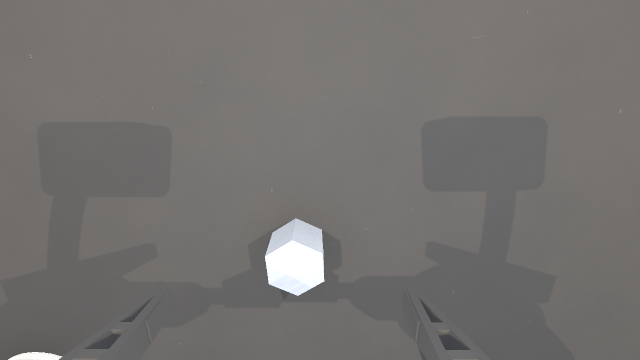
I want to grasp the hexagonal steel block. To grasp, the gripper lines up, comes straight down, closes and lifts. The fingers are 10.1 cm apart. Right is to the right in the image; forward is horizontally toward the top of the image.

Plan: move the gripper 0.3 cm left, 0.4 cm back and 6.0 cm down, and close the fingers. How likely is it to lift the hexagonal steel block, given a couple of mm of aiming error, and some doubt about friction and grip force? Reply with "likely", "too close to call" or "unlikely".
too close to call
